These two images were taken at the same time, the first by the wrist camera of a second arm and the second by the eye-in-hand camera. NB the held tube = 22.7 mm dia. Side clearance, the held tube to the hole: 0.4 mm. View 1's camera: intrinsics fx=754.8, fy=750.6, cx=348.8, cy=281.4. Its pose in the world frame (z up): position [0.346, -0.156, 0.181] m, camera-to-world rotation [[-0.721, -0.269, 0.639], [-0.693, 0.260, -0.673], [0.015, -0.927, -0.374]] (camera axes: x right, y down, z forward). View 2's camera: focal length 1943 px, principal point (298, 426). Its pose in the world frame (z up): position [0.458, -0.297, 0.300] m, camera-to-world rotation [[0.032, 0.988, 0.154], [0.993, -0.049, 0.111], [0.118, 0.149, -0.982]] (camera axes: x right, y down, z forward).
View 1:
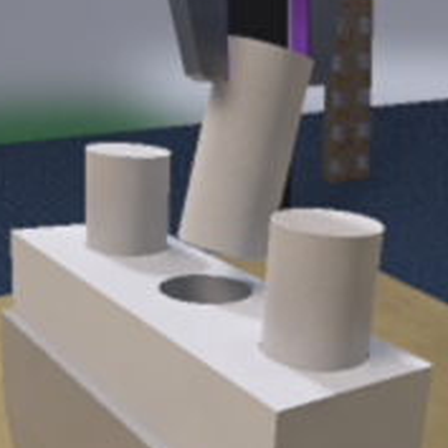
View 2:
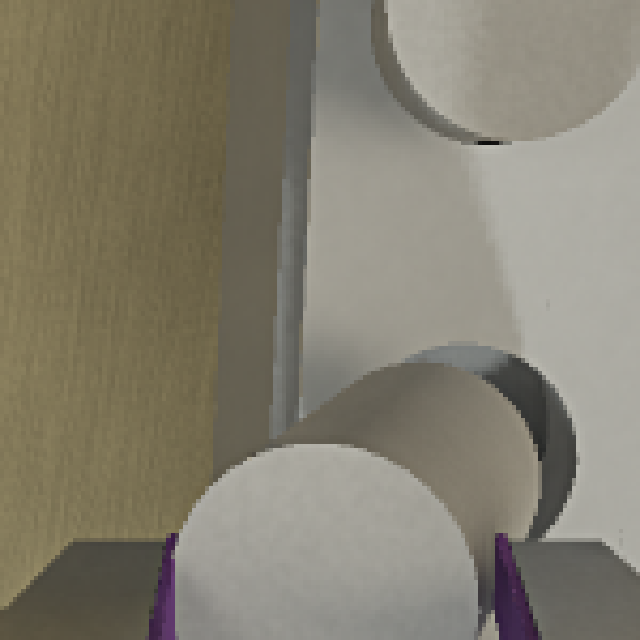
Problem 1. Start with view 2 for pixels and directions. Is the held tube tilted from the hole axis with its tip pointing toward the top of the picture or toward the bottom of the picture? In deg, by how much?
0°
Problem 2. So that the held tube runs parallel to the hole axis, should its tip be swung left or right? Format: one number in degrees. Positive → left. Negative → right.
+12
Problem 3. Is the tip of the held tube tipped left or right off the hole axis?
right
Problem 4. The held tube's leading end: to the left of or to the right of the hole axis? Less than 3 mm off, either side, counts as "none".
left
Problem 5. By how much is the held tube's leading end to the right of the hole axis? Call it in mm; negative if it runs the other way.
-4.5
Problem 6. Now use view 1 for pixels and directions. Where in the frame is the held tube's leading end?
(222, 249)
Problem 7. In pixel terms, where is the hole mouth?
(206, 288)
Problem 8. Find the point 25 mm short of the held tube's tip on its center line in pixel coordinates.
(244, 152)
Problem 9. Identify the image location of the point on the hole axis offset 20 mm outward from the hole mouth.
(209, 211)
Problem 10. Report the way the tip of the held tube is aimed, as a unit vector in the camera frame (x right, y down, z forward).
[-0.24, 0.96, 0.14]
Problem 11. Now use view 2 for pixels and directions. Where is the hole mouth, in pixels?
(462, 457)
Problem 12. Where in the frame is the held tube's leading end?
(423, 476)
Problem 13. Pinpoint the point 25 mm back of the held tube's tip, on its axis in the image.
(380, 527)
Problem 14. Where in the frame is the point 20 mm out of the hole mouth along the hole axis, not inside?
(480, 492)
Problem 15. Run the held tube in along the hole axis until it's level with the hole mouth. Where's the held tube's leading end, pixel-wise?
(417, 460)
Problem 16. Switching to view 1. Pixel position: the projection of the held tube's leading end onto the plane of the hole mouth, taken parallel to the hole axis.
(220, 285)
